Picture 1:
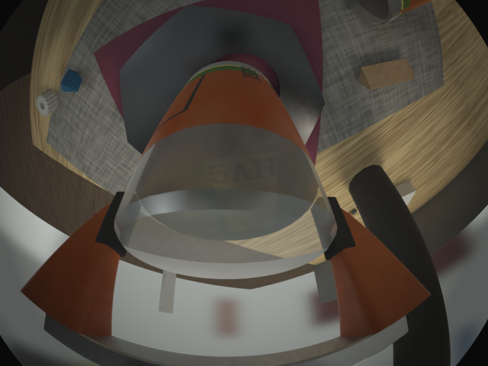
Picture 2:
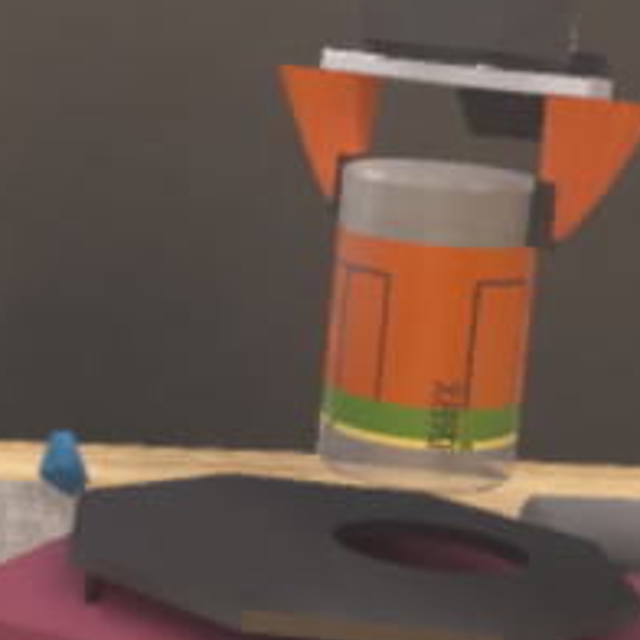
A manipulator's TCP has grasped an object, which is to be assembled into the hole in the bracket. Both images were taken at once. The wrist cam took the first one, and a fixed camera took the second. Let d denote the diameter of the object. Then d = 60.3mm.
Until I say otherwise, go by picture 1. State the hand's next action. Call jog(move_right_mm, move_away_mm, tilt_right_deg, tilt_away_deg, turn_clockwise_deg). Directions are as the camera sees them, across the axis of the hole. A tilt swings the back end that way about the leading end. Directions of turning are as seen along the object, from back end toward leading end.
jog(8.0, -1.5, 0, -3, 0)

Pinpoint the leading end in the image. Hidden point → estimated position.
[228, 105]

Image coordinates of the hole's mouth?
[239, 92]

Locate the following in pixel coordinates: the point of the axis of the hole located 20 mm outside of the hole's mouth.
[240, 101]

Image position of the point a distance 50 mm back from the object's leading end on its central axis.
[226, 155]

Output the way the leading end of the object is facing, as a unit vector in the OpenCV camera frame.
[-0.03, -0.76, 0.65]

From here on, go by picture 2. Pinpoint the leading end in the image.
[413, 468]

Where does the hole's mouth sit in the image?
[430, 545]

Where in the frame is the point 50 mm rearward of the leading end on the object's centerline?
[429, 312]

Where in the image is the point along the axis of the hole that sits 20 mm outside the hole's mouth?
[438, 483]

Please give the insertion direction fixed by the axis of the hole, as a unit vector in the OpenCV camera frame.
[-0.10, 0.98, 0.14]

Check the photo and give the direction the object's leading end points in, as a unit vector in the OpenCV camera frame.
[-0.08, 0.98, 0.19]

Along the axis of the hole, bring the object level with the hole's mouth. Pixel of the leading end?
[404, 540]

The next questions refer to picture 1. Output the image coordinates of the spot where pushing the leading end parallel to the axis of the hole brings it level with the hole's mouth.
[229, 94]

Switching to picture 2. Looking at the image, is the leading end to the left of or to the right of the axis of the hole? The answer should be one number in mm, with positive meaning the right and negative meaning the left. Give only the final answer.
-8

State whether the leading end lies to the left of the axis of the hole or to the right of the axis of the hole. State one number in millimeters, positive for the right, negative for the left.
-8
